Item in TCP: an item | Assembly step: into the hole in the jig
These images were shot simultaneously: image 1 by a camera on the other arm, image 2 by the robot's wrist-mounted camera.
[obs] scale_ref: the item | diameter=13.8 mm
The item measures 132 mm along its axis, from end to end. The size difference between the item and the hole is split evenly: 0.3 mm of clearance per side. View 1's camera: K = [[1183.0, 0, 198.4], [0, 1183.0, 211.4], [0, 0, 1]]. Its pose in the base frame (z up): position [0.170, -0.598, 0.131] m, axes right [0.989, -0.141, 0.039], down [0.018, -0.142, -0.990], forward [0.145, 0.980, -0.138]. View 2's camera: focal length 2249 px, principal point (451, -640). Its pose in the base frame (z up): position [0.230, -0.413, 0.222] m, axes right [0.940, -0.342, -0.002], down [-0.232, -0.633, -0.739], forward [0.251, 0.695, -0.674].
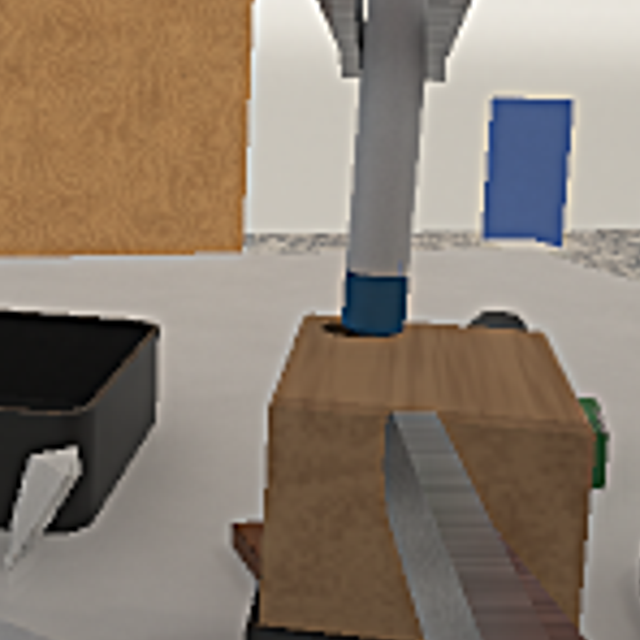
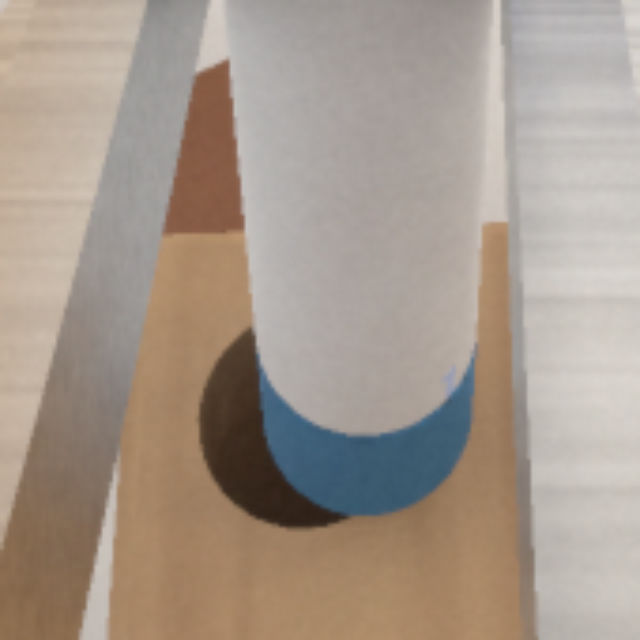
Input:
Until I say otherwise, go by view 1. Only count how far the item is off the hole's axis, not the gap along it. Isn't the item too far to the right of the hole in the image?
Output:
Yes

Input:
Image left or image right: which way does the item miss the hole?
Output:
Image right

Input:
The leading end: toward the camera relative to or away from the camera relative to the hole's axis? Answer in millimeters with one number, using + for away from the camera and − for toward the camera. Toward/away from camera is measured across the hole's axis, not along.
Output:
-0.2

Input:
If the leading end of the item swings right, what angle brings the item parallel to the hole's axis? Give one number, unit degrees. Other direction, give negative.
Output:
1
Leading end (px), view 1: (372, 329)
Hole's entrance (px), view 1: (354, 329)
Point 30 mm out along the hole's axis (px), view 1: (361, 194)
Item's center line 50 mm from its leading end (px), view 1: (390, 101)
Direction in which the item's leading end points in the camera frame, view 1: [-0.06, 0.99, 0.14]
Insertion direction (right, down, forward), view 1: [-0.04, 0.99, 0.14]
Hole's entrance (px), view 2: (307, 414)
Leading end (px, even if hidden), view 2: (368, 412)
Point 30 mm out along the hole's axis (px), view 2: (283, 191)
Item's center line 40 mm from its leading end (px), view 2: (361, 96)
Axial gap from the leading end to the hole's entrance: 0.3 mm
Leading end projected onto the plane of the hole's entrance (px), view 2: (368, 414)
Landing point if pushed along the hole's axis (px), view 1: (372, 331)
